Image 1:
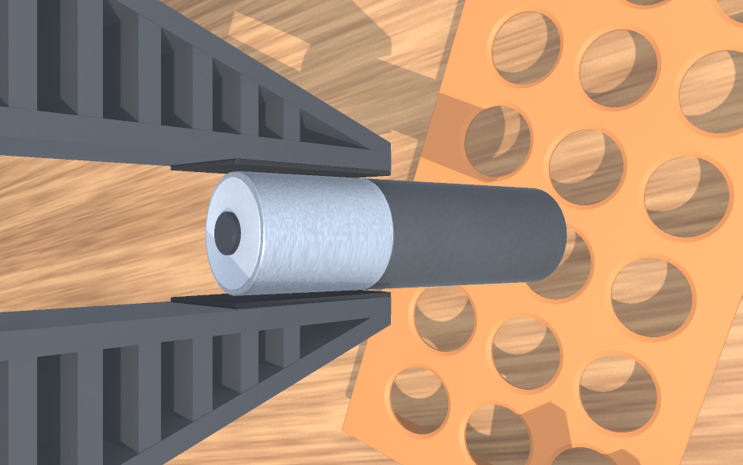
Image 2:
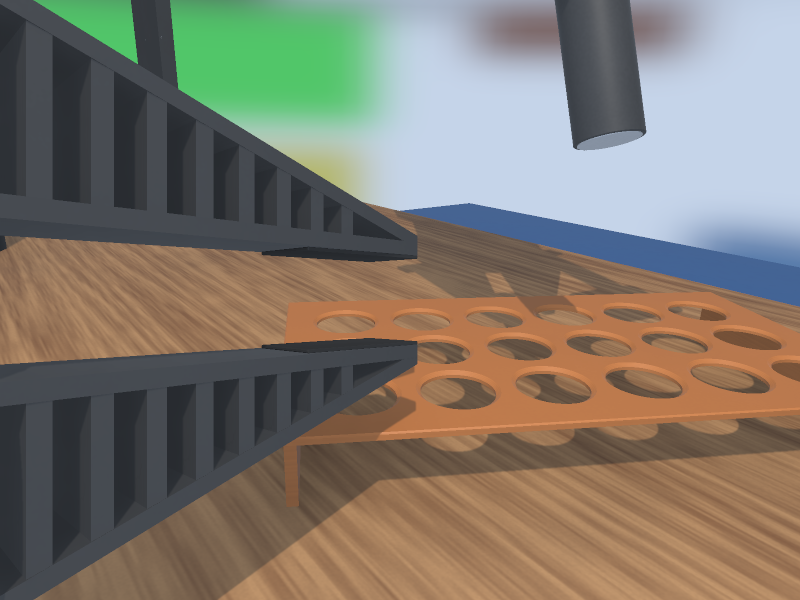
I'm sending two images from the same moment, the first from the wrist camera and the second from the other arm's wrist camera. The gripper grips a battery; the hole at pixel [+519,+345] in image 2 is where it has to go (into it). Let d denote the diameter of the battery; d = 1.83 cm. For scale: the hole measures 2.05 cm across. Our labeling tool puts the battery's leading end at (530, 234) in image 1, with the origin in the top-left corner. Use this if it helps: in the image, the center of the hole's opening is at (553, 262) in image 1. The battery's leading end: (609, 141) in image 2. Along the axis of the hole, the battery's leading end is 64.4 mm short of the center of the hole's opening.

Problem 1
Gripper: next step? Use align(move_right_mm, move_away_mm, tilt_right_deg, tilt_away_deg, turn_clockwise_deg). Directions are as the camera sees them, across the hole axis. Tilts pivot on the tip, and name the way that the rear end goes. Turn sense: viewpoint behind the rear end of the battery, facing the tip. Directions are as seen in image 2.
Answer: align(-18.4, 8.5, 13, -15, 0)
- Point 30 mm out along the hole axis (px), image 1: (509, 265)
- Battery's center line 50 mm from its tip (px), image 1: (316, 233)
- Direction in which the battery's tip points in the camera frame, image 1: [0.80, 0.00, 0.60]
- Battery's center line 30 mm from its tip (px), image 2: (594, 28)
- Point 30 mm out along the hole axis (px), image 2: (528, 254)
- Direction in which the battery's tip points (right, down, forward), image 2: [0.13, 0.99, 0.01]
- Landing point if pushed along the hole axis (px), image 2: (579, 363)
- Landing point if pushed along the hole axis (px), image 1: (622, 234)

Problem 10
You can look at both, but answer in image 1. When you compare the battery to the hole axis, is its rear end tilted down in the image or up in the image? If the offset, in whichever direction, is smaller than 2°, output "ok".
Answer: ok

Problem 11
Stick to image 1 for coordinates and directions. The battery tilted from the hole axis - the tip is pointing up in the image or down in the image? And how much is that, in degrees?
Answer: Down, 1°
